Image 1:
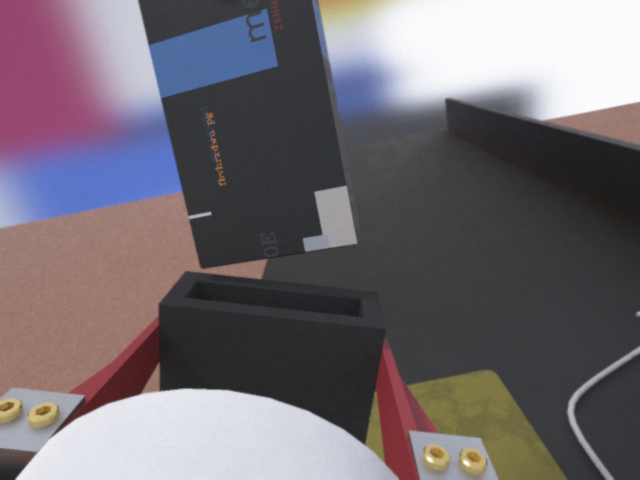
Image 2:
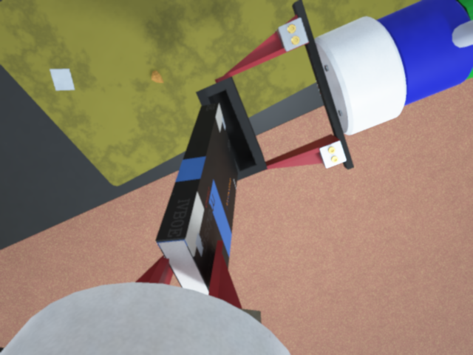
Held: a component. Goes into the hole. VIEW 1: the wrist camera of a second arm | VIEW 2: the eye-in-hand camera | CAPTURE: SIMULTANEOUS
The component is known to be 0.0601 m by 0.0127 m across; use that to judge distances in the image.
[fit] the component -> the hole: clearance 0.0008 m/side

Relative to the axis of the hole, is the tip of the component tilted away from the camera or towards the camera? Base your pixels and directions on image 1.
Towards
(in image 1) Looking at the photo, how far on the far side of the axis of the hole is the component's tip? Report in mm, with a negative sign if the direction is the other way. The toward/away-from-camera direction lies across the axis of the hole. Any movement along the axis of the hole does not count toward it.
9.8
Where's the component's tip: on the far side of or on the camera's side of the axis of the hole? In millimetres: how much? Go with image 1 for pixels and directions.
9.8 mm to the far side
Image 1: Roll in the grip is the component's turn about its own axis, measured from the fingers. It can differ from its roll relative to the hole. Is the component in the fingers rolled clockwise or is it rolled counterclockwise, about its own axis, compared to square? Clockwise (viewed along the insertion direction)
Counterclockwise
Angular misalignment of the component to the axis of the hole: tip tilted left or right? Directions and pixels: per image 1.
Right
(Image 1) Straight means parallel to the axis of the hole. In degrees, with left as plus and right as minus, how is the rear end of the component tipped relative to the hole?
+16°
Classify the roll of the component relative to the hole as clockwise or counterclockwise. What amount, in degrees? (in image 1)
11 degrees clockwise
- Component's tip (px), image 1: (280, 254)
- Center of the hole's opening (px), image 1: (277, 297)
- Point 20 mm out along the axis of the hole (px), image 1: (282, 245)
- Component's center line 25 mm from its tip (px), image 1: (266, 187)
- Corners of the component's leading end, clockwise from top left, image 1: (201, 269), (215, 262), (361, 239), (356, 244)
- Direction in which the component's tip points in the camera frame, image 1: [0.19, 0.97, 0.12]
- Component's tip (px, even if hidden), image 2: (220, 141)
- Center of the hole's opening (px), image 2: (232, 132)
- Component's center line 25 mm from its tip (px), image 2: (217, 161)
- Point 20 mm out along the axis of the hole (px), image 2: (232, 137)
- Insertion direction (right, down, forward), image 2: [0.00, -0.31, 0.95]
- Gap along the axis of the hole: 12.9 mm
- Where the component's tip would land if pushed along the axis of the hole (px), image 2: (221, 138)
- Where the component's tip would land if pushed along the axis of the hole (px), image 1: (278, 285)
